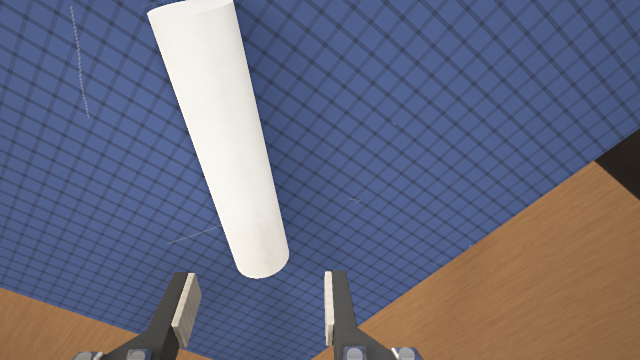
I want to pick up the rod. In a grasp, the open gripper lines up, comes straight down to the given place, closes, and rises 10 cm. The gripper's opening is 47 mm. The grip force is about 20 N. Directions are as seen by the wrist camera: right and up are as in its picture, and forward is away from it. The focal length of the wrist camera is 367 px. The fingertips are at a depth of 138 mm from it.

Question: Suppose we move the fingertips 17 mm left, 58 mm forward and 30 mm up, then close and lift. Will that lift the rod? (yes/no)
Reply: yes

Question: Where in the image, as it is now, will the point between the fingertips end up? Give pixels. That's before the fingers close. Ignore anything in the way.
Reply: (247, 196)

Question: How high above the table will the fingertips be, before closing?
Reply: 13 mm
